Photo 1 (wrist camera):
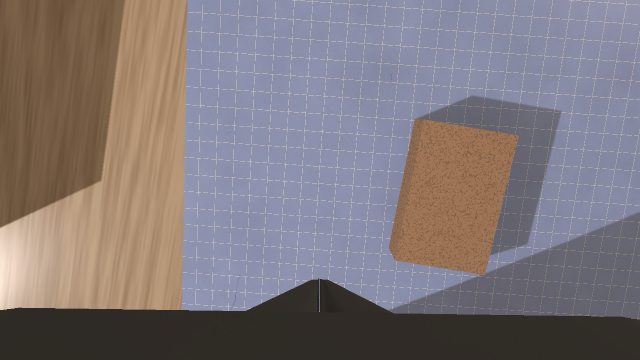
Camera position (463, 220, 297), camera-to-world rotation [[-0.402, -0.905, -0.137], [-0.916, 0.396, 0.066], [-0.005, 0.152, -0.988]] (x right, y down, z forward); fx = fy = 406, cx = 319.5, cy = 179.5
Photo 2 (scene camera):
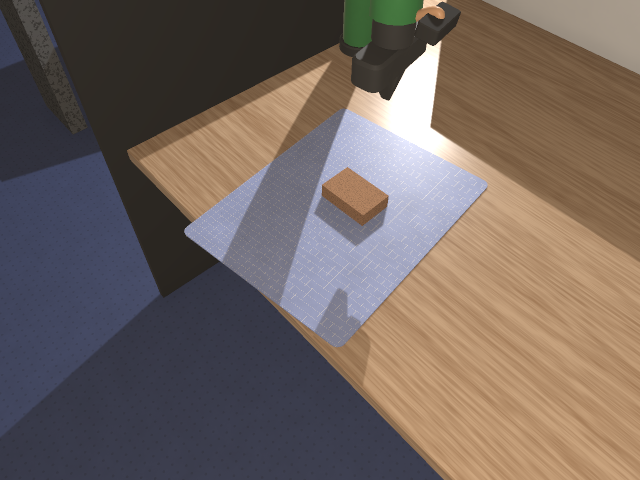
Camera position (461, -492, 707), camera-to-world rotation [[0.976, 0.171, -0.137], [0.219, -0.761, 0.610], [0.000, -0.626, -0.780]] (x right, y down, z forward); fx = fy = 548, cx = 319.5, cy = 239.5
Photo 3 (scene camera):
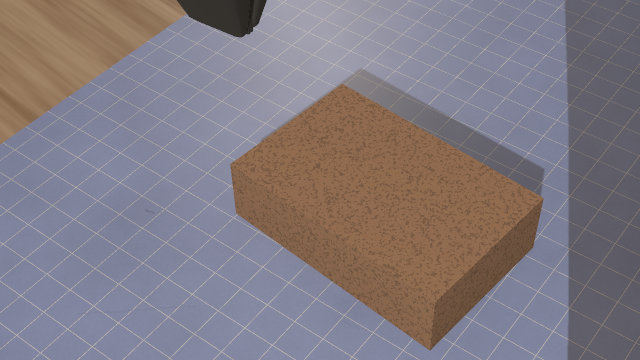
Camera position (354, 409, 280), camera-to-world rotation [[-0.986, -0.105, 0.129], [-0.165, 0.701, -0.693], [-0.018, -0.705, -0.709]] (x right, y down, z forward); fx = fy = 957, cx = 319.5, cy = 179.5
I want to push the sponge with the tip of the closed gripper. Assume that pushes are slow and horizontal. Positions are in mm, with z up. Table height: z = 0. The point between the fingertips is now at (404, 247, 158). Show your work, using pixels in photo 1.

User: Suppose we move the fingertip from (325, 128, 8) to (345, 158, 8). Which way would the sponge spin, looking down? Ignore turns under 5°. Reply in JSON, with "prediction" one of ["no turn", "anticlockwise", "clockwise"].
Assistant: Center of mass: (449, 195)
Path: (511, 240) to (464, 232)
Looking along the push, its line passes 26 mm left of the center of mass.
Pushing on the left turns it clockwise.
Answer: {"prediction": "clockwise"}
